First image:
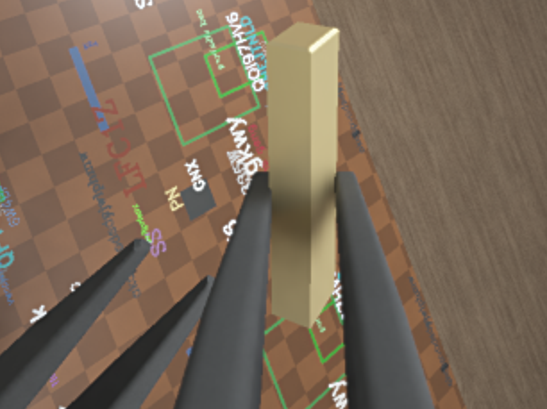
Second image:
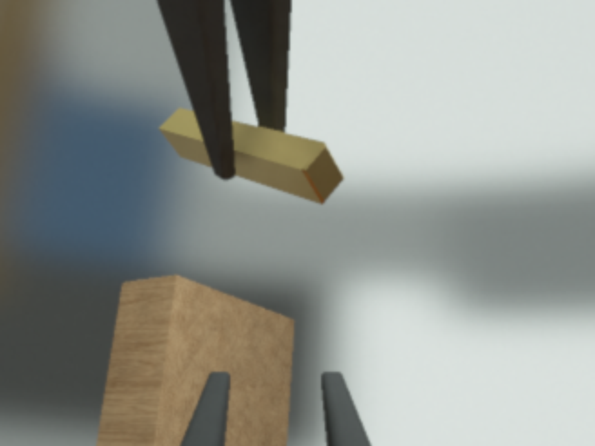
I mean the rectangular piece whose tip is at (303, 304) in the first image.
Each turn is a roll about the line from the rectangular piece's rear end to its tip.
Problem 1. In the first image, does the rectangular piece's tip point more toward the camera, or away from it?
away
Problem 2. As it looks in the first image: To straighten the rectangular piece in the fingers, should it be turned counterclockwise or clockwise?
counterclockwise
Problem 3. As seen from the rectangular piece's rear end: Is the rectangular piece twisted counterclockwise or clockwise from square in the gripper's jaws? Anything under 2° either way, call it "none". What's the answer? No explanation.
clockwise
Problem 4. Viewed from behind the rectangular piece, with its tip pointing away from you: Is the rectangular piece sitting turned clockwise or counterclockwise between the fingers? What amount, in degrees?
26.4° clockwise
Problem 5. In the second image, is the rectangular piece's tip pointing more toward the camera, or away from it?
toward
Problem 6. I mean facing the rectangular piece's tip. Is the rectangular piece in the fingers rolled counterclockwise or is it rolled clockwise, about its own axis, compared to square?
counterclockwise
